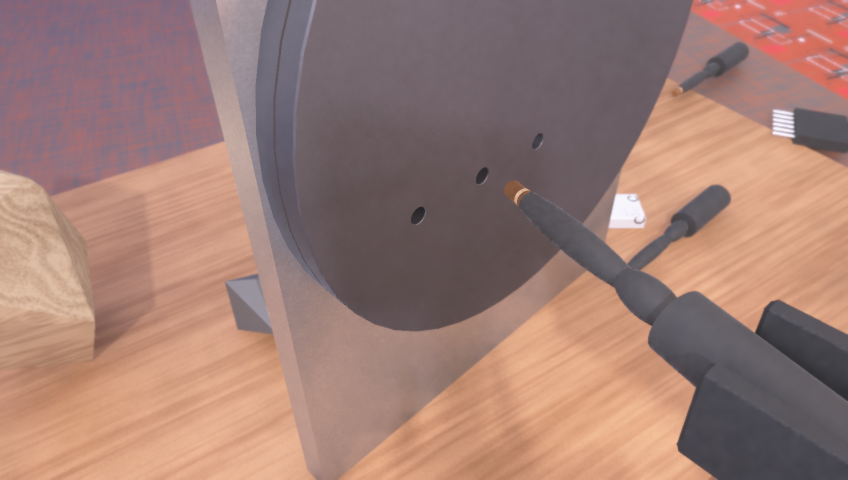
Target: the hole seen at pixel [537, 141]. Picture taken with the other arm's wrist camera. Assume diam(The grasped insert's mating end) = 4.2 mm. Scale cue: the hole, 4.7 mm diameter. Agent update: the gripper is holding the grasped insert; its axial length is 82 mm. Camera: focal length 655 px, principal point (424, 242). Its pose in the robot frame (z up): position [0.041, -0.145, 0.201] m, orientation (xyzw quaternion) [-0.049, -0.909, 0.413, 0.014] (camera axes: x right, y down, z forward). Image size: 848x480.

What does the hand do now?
Tilt the grasped insert's tail end 7° up in the image and 14° away from the camera, pivoting on its tip. Move the grasped insert 13 mm up in the image and 30 mm away from the camera. Then guide it straight in.
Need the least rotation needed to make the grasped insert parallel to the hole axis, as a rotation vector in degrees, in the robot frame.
[-3, -2, 16]
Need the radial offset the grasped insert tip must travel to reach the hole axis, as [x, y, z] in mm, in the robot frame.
[-24.6, -19.7, -8.9]
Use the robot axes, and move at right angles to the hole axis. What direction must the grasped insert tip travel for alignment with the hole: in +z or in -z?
-z
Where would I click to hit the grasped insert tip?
(511, 188)
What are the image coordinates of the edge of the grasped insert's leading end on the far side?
(516, 190)
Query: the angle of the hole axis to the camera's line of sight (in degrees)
61
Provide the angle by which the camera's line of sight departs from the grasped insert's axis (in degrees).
48
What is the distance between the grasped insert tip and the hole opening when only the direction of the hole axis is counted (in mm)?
16
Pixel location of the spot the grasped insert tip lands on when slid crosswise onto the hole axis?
(586, 164)
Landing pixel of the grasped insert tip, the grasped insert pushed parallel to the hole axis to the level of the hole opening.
(460, 160)
